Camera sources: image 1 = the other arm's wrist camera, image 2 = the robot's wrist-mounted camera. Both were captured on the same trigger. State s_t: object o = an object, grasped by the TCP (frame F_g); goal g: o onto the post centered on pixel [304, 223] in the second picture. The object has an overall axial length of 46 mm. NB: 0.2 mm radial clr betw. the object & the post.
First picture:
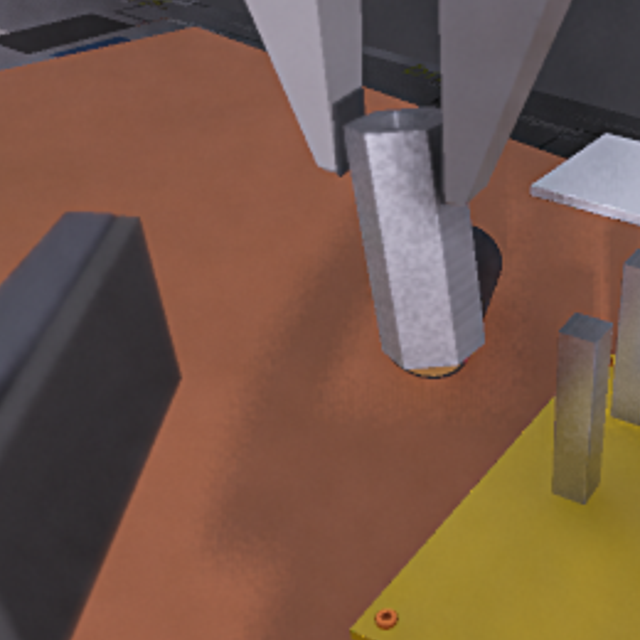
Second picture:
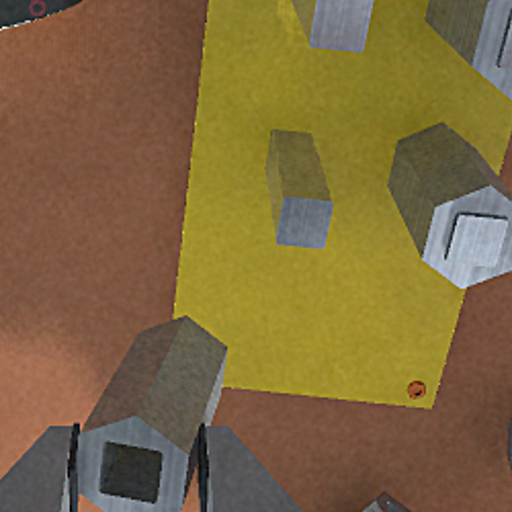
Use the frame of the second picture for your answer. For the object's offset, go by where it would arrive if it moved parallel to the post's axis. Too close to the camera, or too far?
Too far.

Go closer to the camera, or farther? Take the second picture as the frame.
Closer.

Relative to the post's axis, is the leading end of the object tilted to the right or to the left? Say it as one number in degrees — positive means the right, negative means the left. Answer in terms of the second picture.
8

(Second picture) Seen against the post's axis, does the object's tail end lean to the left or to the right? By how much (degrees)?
8° left

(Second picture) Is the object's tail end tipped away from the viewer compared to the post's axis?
No

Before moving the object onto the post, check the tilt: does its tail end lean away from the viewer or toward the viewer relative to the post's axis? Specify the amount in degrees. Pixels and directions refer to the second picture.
5° toward

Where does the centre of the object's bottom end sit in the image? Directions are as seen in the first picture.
(434, 348)

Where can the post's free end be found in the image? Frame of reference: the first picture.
(586, 327)

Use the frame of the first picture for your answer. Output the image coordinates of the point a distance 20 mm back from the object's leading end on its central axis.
(420, 255)

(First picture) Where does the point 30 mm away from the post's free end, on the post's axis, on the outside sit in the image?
(593, 203)

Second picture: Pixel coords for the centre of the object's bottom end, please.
(180, 362)

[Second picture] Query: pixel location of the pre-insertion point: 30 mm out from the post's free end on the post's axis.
(318, 286)

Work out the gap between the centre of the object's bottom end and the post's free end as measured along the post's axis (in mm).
4.9

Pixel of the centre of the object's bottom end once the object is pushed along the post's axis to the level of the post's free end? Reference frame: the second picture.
(181, 351)

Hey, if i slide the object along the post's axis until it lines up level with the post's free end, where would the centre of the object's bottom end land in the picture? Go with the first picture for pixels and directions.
(435, 367)

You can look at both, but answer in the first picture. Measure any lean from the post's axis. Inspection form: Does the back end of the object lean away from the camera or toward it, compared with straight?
The back end leans 7° away from the camera.
